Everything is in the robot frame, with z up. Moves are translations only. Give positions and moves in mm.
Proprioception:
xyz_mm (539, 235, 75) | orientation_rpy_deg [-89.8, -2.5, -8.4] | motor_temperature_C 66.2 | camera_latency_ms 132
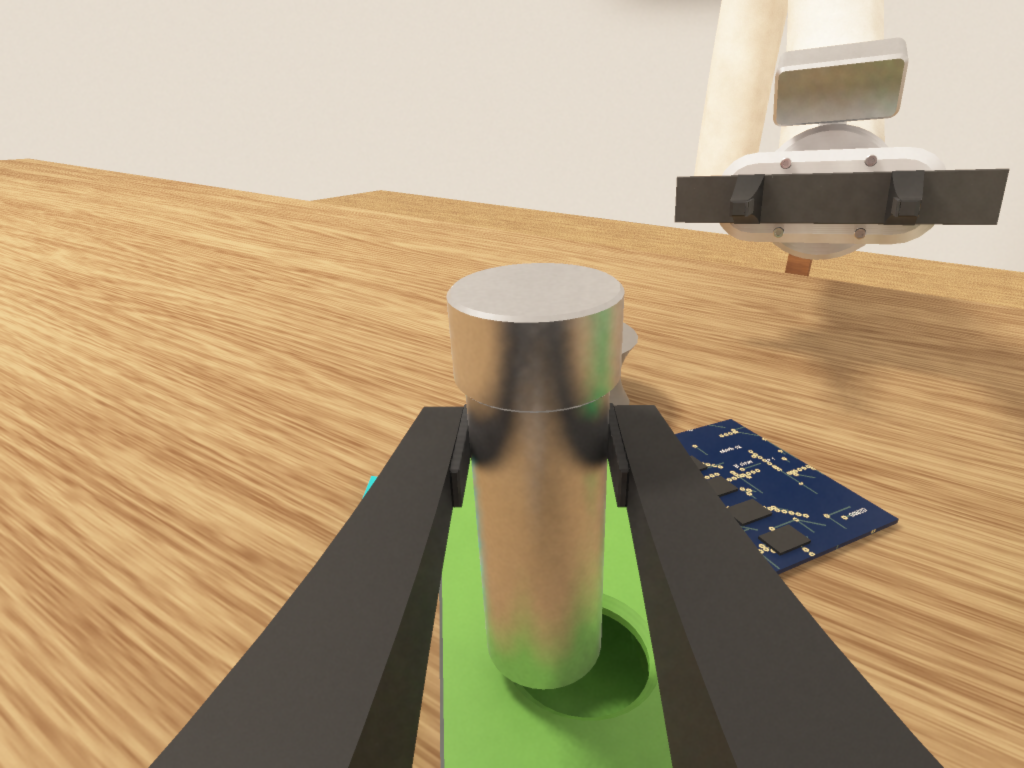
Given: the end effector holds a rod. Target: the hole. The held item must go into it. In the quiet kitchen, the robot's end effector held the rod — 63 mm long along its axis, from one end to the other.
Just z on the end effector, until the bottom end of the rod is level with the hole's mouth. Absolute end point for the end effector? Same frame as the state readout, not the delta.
(539, 235, 72)
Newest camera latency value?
132 ms
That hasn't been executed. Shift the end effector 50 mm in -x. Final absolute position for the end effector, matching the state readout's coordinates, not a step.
(489, 235, 75)
